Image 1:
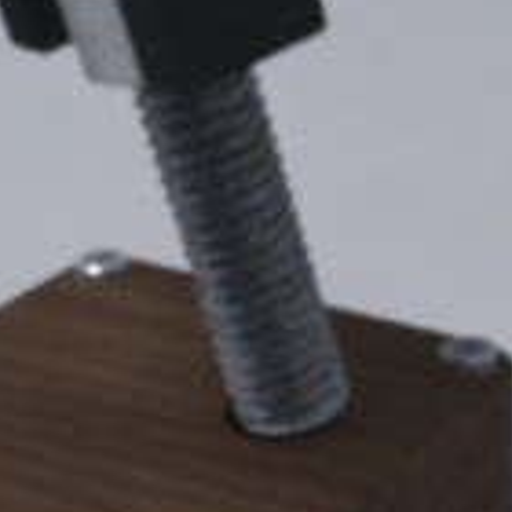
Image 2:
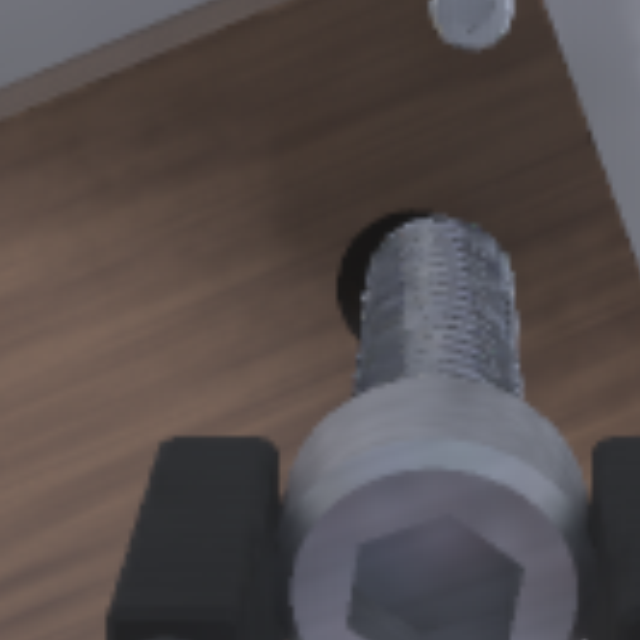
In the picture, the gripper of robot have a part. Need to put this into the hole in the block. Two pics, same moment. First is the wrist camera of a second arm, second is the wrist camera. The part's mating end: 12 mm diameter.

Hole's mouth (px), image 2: (414, 287)
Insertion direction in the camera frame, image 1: [0.03, 0.81, 0.58]
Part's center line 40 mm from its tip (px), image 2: (435, 528)
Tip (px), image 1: (295, 407)
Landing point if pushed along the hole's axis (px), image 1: (296, 417)
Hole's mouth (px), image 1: (282, 411)

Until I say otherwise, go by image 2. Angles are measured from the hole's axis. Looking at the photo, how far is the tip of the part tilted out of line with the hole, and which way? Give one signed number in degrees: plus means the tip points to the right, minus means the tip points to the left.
5.5°

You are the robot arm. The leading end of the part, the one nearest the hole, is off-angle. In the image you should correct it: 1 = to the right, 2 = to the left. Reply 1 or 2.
2

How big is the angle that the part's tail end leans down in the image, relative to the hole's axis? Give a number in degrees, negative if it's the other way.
9.2

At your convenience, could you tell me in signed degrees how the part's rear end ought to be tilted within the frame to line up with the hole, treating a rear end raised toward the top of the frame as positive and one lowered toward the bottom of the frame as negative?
+9.2°
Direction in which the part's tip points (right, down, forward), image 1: [0.22, 0.78, 0.59]
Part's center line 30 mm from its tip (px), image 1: (210, 133)
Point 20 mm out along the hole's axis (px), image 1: (265, 231)
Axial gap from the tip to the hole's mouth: 0.001 m
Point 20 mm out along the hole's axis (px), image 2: (437, 348)
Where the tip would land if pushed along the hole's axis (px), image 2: (438, 282)
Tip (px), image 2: (439, 285)
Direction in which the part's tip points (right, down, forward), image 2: [0.00, -0.47, 0.88]
